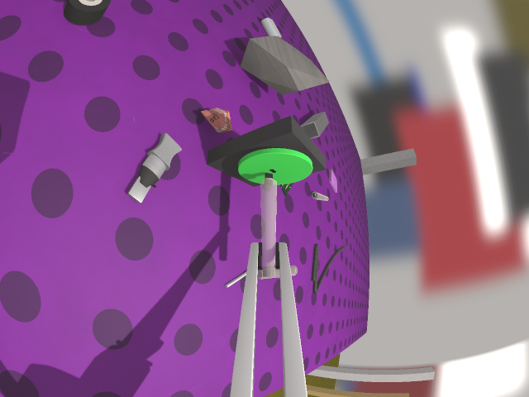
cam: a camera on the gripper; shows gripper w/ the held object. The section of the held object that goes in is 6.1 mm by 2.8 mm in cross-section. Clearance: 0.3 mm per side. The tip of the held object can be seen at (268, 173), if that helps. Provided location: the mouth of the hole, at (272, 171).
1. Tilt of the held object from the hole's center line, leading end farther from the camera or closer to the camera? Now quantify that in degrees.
1° closer
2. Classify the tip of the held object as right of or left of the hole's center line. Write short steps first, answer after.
Leading end at (268, 173), hole at (272, 171)
Gap along the axis ≈ 1.0 mm
Pushed straight in, it lands at (268, 172)
Its miss has a component of 4.1 px left
Scale that way ≈ 1.28 px/mm
Offset = 4.1 / 1.28 = 3.2 mm
So: left
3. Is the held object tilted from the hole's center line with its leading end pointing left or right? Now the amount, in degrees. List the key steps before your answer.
Leading end at (268, 173)
50 mm back along its center line: (268, 237)
If it were straight, that would be at (268, 237)
The difference has a component of 0.0 px left
At about 1.38 px/mm, that's 0.0 / 1.38 = 0.0 mm
Its rear end leans asin(0.0 / 50) = 0° that way
So: 0°
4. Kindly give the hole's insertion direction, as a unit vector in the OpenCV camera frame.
[0.00, -0.96, 0.29]
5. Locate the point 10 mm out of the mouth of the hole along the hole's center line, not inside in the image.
(272, 183)
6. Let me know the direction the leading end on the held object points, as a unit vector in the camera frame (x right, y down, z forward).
[0.00, -0.96, 0.27]
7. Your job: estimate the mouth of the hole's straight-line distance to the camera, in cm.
16.2 cm
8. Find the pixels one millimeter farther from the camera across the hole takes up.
0.5
